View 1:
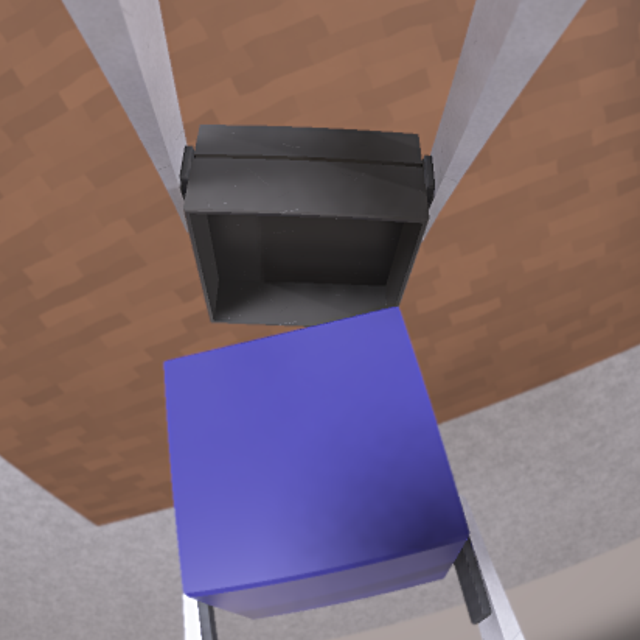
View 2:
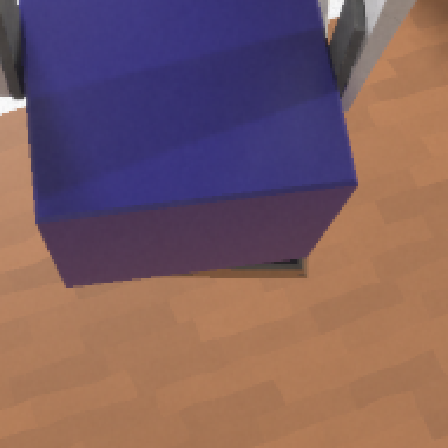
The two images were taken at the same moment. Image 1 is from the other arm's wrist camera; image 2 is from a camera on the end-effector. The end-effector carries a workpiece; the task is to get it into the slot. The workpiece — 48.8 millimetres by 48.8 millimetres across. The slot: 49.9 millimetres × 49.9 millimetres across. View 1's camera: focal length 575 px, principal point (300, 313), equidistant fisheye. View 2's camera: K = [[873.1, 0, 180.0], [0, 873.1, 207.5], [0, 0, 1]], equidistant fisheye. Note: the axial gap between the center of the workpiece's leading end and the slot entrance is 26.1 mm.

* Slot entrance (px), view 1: (303, 279)
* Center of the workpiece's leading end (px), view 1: (298, 387)
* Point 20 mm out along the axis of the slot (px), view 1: (300, 353)
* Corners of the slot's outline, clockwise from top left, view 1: (189, 213), (423, 223), (387, 328), (213, 321)
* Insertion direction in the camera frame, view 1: [0.03, -0.88, 0.47]
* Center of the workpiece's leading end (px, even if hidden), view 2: (171, 160)
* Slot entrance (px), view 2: (193, 159)
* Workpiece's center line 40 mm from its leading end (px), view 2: (176, 77)
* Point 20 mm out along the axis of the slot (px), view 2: (178, 139)
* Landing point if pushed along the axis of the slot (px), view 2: (192, 183)
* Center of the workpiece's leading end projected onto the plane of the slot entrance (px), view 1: (301, 291)
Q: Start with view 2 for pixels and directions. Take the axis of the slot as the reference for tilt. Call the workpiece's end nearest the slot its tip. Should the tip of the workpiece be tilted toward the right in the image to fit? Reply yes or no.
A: yes
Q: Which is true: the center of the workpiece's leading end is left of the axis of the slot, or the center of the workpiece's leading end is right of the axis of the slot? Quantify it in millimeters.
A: Left, 0.3 mm
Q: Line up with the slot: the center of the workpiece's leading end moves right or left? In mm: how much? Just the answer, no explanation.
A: Right, 0.3 mm
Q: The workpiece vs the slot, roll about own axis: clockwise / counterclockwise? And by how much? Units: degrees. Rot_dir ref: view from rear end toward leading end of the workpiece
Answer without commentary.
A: Counterclockwise, 10°
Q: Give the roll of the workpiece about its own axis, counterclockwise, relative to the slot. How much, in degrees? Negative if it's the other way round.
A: 10
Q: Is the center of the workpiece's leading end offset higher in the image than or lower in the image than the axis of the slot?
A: Lower
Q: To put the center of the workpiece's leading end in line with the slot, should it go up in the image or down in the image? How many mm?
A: Up, 5.8 mm
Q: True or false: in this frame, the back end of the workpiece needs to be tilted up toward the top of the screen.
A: False
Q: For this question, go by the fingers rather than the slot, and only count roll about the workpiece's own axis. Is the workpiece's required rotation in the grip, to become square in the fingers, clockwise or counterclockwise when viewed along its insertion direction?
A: Clockwise
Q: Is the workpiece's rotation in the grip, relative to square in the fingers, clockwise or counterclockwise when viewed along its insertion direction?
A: Counterclockwise
